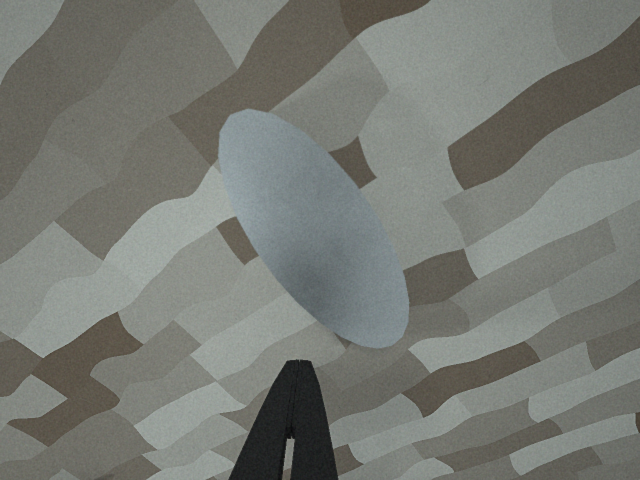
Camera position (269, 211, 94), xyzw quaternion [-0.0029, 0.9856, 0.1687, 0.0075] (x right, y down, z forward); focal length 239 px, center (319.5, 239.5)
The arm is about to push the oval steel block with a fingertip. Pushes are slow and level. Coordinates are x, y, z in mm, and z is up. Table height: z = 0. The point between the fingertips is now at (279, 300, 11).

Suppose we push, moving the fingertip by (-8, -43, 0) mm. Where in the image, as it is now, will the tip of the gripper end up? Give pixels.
(318, 281)

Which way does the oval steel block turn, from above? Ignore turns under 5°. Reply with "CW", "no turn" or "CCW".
CCW
